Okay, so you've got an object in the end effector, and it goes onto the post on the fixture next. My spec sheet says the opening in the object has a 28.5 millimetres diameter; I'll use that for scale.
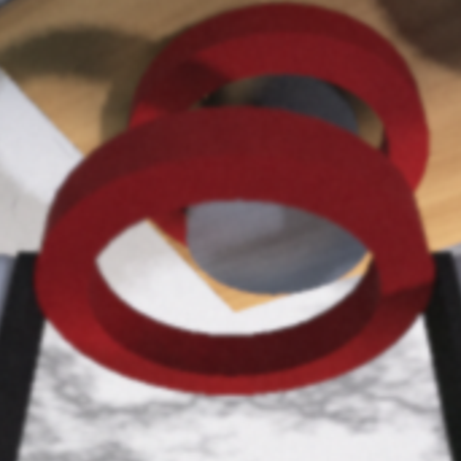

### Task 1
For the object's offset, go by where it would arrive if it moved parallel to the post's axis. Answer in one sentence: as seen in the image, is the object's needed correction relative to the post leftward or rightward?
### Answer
Its needed correction is rightward.

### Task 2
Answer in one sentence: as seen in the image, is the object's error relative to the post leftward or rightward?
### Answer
Its error is leftward.

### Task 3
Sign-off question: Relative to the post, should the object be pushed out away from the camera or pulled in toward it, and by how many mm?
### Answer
Out away from the camera, 5 mm

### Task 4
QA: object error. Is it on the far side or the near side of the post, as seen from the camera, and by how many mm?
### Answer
Near side, 5 mm

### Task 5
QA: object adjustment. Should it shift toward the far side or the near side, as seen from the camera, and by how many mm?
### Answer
Far side, 5 mm
